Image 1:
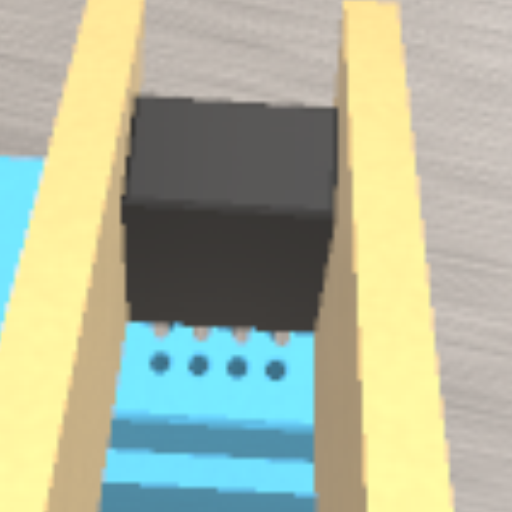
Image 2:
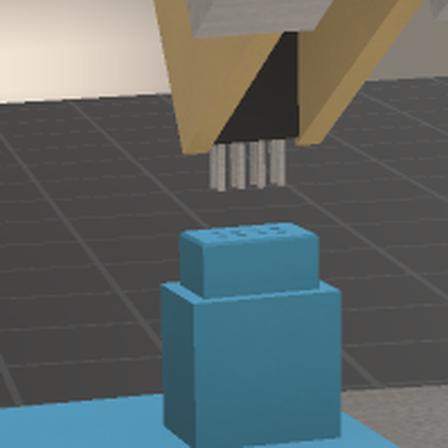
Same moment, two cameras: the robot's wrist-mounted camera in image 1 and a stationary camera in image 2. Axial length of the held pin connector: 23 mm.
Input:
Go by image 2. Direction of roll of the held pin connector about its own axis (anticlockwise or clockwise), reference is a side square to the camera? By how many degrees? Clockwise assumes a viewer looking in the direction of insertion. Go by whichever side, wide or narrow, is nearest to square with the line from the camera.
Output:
anticlockwise, 19 degrees
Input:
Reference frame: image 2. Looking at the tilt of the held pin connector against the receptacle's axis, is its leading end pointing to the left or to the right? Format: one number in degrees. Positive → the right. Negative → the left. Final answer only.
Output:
0
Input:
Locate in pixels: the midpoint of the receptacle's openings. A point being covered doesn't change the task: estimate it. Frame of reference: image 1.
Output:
(219, 346)
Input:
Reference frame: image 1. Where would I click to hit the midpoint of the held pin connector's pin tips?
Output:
(222, 313)
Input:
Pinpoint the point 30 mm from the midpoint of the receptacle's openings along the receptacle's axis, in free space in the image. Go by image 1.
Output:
(232, 147)
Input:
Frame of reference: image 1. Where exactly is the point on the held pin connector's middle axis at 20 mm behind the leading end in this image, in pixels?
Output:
(231, 180)
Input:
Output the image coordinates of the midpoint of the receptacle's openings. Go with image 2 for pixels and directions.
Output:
(248, 232)
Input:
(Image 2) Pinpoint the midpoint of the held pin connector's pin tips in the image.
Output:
(248, 186)
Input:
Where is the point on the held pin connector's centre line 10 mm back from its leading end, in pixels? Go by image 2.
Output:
(246, 105)
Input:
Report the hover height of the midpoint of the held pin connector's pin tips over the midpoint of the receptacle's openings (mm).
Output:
6 mm
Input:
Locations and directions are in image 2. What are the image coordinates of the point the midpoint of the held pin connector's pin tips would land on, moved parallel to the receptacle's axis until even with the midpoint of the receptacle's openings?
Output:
(248, 232)
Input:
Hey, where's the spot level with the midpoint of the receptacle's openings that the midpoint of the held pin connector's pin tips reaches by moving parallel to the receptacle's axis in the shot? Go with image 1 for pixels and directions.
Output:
(220, 345)
